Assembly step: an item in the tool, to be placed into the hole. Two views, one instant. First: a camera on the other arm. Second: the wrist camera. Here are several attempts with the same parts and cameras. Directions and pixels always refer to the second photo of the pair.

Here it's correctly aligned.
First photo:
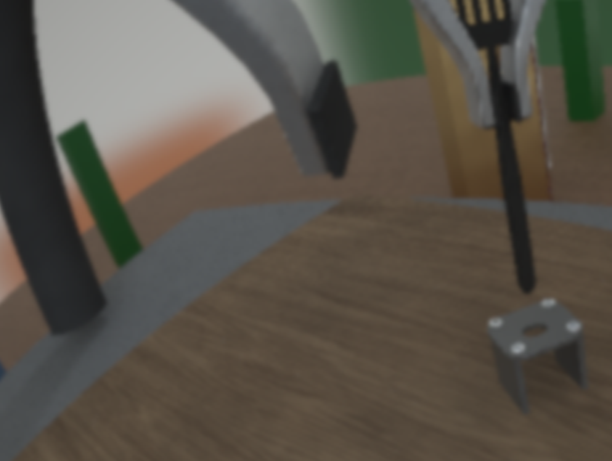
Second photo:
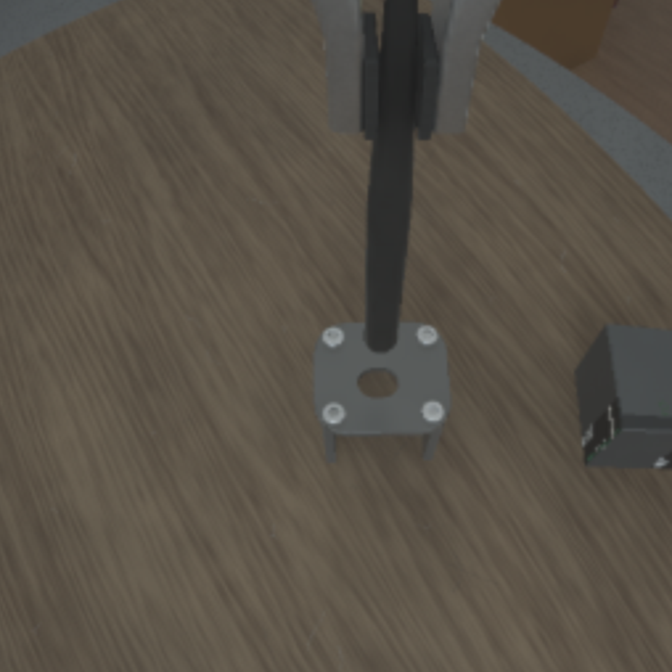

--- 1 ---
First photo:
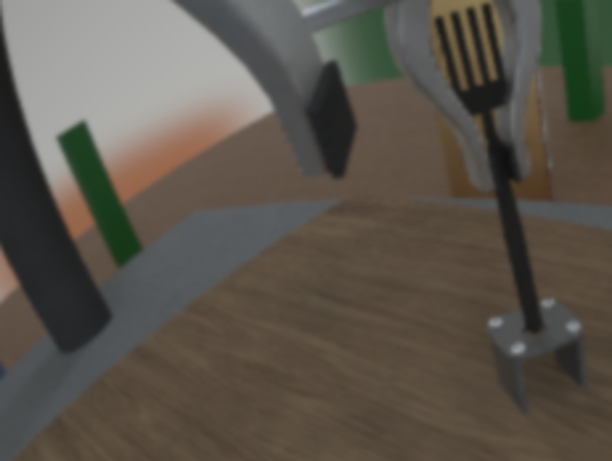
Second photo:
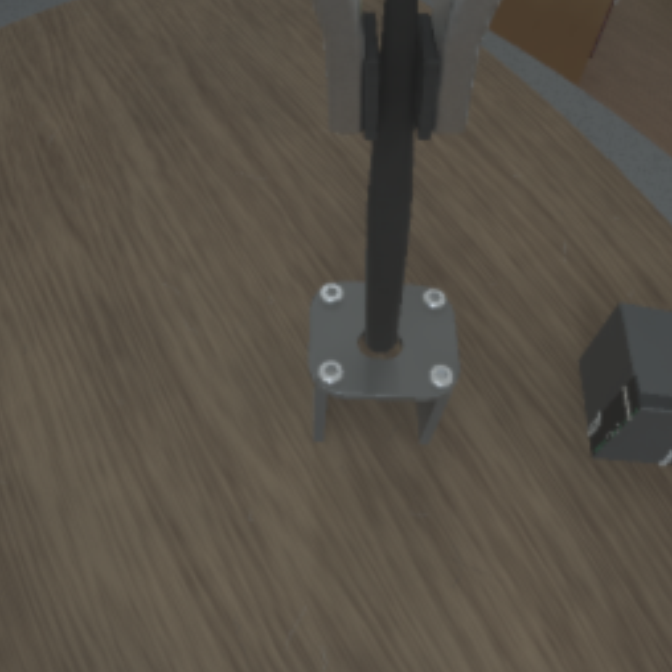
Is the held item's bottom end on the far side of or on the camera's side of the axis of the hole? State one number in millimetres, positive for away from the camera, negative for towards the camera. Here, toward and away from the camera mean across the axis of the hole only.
-1.4
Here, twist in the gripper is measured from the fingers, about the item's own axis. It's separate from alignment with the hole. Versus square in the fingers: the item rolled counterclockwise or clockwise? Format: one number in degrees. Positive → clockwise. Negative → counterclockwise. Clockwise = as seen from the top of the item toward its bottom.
0.0

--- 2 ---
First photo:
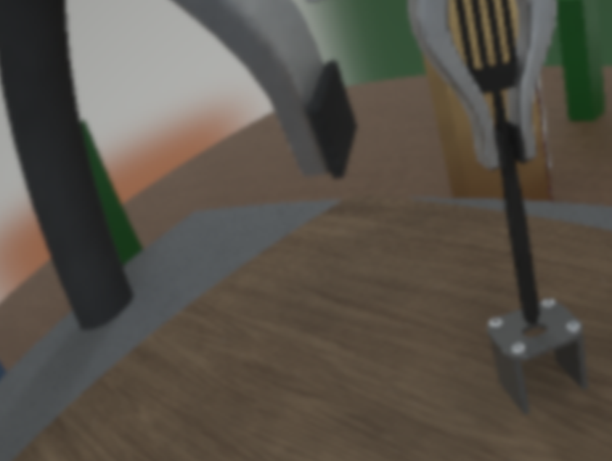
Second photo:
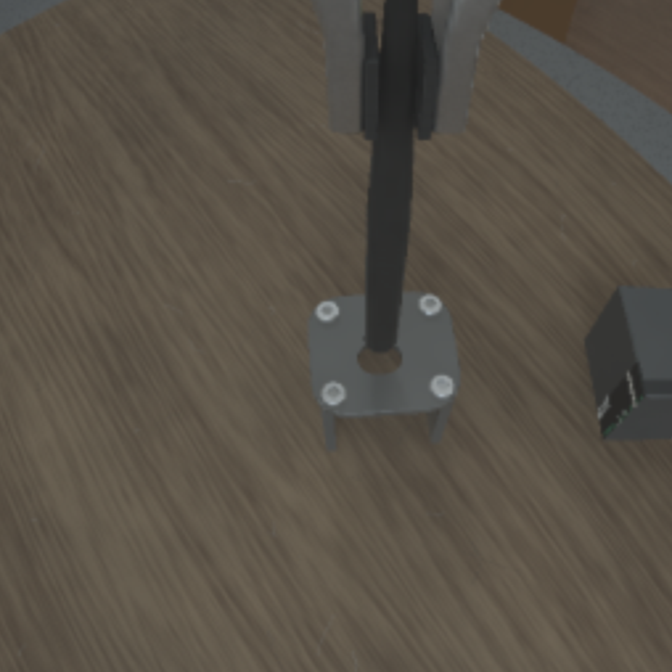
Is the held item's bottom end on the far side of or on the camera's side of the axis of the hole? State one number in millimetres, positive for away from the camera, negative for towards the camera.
1.0
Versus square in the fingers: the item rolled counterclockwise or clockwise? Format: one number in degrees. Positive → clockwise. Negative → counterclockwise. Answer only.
-3.4

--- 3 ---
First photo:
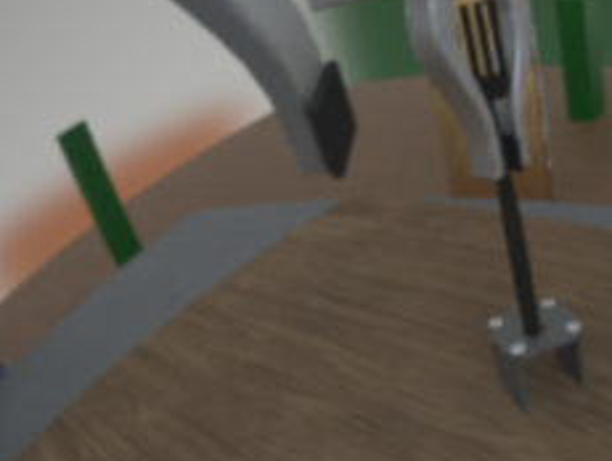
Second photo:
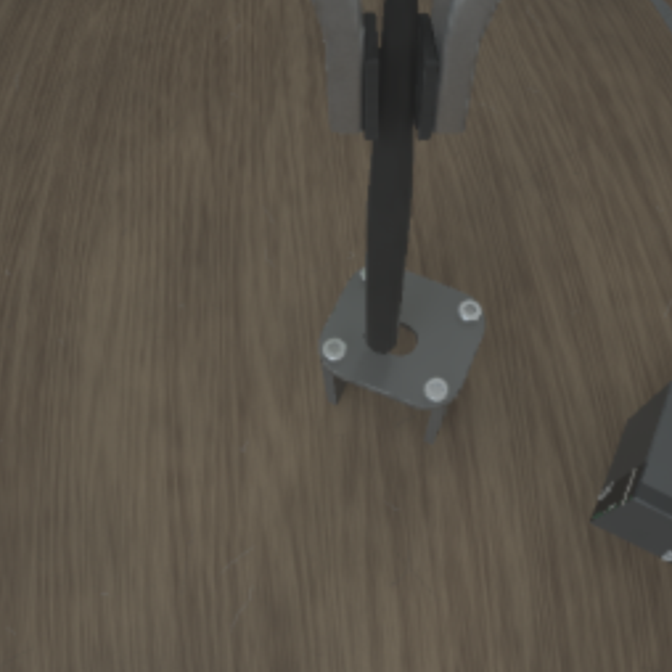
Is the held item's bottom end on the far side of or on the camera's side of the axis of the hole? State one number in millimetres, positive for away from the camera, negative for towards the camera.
-3.1
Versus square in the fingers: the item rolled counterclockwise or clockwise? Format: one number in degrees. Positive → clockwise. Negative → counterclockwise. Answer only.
17.3
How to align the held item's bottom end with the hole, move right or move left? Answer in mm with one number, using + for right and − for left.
3.7
